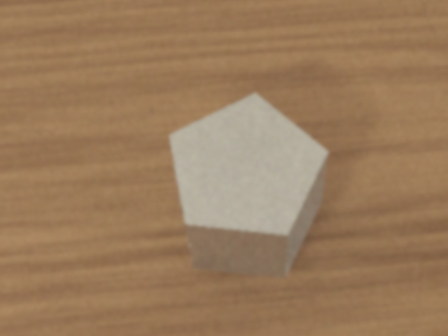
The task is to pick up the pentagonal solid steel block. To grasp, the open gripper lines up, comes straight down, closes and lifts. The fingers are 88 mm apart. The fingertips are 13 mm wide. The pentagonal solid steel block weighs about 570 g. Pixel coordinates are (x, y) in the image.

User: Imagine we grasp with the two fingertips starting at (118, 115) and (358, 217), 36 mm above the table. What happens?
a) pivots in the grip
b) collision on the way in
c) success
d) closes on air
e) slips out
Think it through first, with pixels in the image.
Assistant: Way in: clear.
The fingers overlap it by 4 mm from their tips.
Width at the pads: 49 mm
Once gripped, the pads press on it head-on.
Weight: about 570 g
Center of mass: (246, 192), 3 mm horizontally from the middle of where it's gripped
The pads can hold that.
Answer: c
